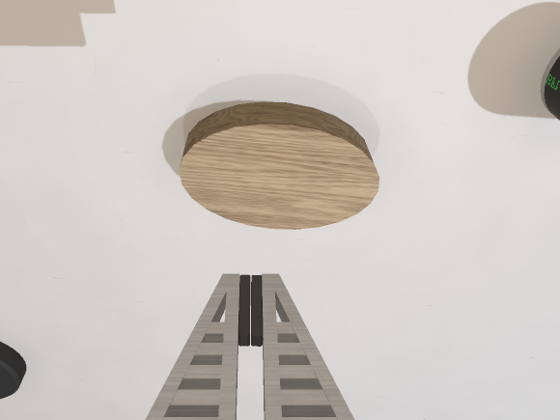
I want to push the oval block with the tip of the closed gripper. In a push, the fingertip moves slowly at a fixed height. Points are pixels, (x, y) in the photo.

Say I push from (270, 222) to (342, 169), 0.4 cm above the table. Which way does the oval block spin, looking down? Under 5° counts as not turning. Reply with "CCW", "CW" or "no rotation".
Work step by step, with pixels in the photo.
In the photo, it goes mostly right.
The center of mass is at (279, 168). Projected to the push's height, it's at (278, 159).
The push's line passes below the center of mass.
Pushing right, below the center of mass, turns it counterclockwise.
Answer: CCW
